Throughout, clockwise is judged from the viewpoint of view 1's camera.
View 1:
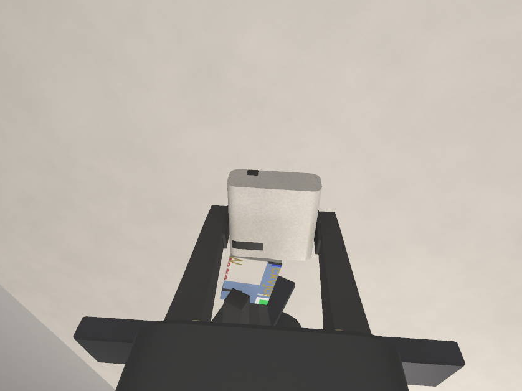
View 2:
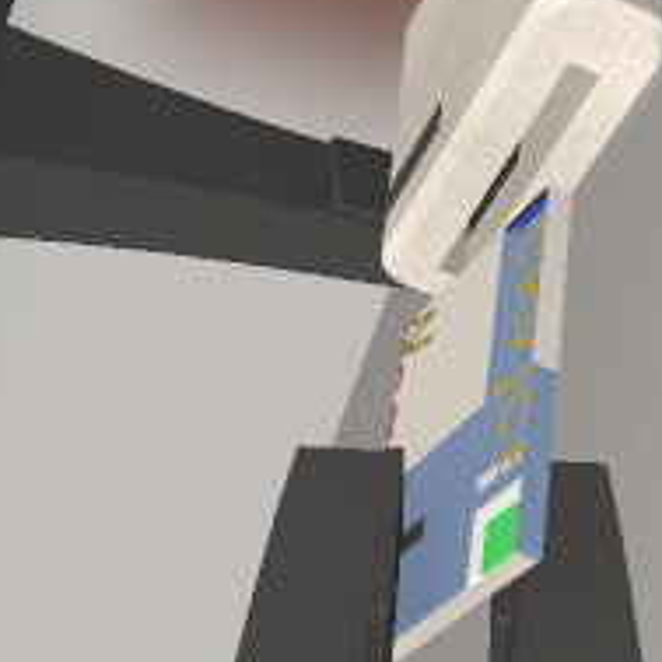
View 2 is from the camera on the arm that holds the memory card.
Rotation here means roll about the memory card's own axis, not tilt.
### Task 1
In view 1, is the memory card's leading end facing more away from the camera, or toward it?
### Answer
toward
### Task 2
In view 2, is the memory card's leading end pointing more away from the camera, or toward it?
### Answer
away
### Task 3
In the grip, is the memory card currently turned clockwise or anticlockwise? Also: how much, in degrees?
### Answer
27° anticlockwise
